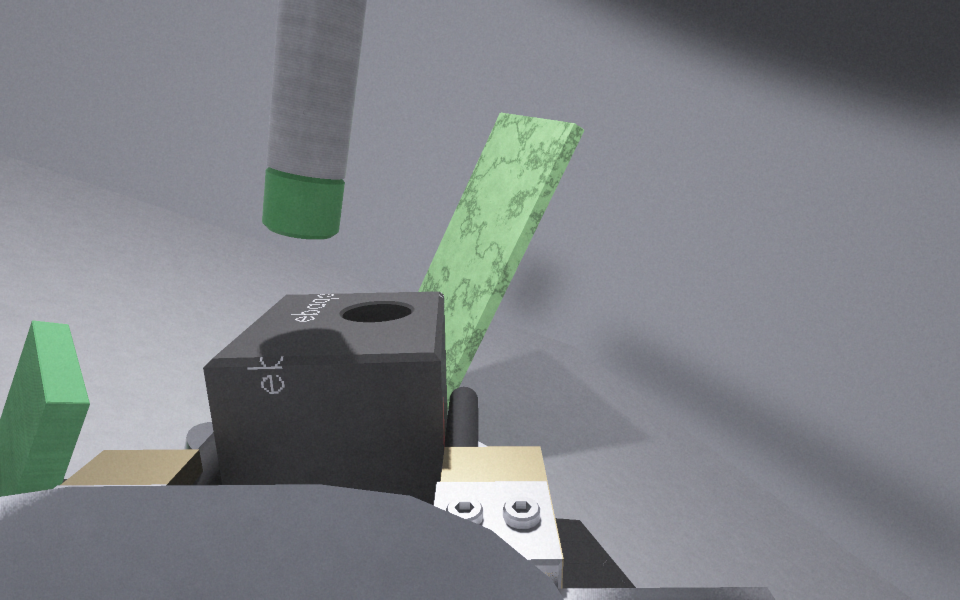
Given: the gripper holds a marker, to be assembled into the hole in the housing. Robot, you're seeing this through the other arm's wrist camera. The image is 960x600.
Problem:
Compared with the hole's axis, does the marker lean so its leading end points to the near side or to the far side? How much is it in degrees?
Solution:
Far side, 6 degrees

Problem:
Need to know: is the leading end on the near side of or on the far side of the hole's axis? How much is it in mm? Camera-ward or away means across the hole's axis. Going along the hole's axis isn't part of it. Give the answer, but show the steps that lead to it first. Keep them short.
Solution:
Leading end at (300, 230), hole at (377, 310)
Gap along the axis ≈ 18.7 mm
Pushed straight in, it lands at (310, 320)
Its miss has a component of 3.8 px to the near side
Scale that way ≈ 1.34 px/mm
Offset = 3.8 / 1.34 = 2.8 mm
=> Near side, 2.8 mm

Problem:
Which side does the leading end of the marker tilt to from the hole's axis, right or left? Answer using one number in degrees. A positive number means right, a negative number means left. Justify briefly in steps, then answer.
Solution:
Leading end at (300, 230)
30 mm back along its center line: (316, 69)
If it were straight, that would be at (284, 67)
The difference has a component of 33.0 px right
At about 5.77 px/mm, that's 33.0 / 5.77 = 5.7 mm
Its tail end leans asin(5.7 / 30) = 11° that way, so its leading end points left
=> -11
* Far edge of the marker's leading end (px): (302, 223)
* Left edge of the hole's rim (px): (342, 313)
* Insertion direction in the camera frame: [0.01, 0.96, 0.27]
